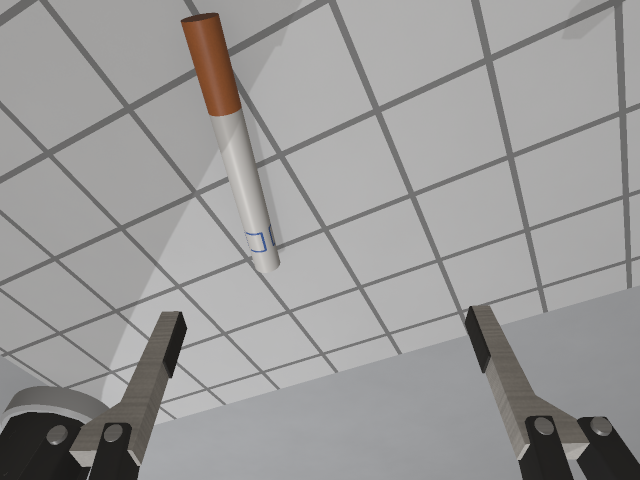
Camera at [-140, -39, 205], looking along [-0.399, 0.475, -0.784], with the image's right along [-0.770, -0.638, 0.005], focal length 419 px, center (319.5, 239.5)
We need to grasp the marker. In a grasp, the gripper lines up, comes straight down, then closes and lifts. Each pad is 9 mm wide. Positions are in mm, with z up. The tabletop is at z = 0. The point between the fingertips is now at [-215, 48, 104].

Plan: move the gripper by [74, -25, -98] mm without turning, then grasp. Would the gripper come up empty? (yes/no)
no

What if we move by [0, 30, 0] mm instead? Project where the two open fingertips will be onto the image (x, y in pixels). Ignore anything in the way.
[148, 358] and [405, 354]

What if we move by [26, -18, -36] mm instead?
[169, 193] and [434, 187]

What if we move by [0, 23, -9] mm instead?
[163, 331] and [414, 326]

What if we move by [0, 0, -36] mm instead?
[204, 255] and [442, 250]
